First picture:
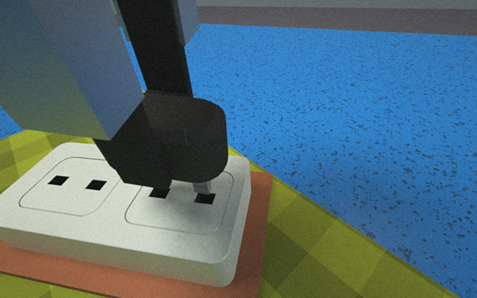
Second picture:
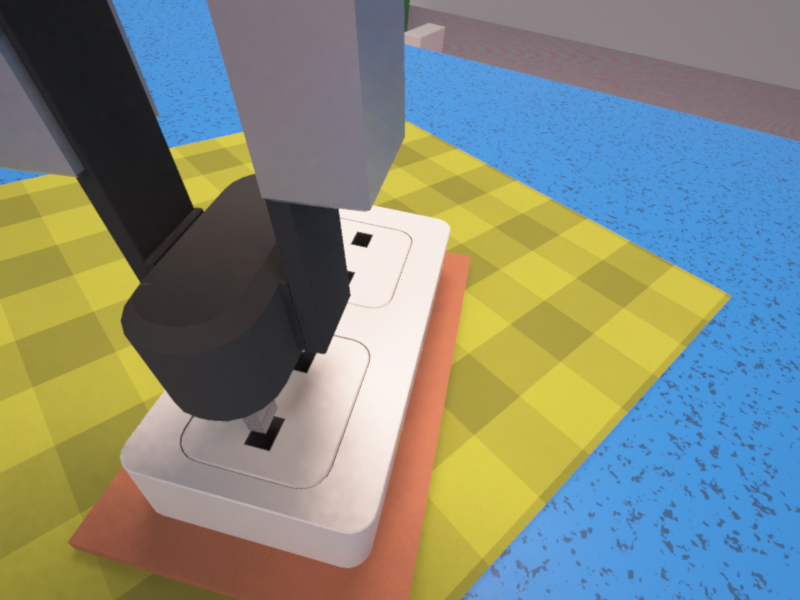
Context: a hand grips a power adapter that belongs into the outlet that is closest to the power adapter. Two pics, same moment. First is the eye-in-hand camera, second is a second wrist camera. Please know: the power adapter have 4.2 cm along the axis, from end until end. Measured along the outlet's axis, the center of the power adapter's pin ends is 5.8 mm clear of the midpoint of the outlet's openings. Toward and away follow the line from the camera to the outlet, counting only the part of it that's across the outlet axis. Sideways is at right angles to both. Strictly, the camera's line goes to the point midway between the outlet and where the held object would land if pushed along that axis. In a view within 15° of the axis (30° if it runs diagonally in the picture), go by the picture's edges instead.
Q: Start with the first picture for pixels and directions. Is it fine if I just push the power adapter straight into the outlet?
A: No. Tilt the power adapter's back end 7 degrees away from the camera, pivoting on its leading end. Then push it straight in.
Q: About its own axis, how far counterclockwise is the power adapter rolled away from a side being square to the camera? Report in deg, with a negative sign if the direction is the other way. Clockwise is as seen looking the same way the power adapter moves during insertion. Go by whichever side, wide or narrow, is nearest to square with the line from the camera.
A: -36
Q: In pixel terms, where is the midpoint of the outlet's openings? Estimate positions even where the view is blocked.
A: (181, 195)
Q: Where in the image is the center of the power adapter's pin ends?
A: (179, 186)
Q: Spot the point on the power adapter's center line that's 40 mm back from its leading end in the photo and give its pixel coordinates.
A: (153, 113)
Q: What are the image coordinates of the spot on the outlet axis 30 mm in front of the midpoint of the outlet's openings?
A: (163, 143)
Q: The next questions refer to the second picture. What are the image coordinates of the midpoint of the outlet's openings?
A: (284, 392)
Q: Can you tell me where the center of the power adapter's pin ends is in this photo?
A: (284, 378)
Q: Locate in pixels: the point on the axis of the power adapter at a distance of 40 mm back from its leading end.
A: (234, 243)
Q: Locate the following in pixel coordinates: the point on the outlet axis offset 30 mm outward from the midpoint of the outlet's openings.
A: (272, 303)
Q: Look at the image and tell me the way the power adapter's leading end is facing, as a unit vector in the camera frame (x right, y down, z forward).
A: [0.02, 0.68, 0.73]
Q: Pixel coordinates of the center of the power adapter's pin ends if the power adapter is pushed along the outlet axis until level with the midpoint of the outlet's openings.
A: (286, 392)
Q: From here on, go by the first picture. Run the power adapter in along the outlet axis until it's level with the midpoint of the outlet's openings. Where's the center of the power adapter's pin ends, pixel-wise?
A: (182, 194)
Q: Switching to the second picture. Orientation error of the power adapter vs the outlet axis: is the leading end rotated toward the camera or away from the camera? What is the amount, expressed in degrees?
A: away, 1 degree
